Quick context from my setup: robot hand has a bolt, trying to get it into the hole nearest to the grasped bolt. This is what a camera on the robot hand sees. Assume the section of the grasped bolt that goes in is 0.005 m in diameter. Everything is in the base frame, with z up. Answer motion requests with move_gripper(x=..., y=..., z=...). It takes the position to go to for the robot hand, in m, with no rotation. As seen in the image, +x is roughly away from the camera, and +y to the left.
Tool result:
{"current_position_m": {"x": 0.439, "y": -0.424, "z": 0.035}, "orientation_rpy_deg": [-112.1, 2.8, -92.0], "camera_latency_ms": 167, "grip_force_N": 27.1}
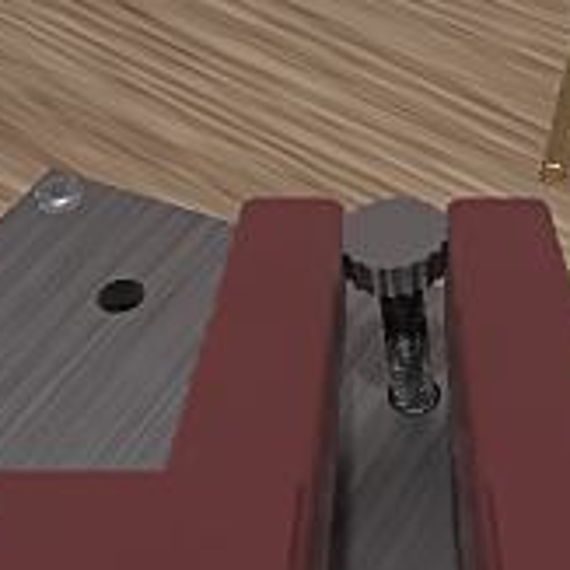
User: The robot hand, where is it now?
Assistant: {"x": 0.439, "y": -0.424, "z": 0.035}
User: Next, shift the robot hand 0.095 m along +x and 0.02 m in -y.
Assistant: move_gripper(x=0.534, y=-0.444, z=0.035)
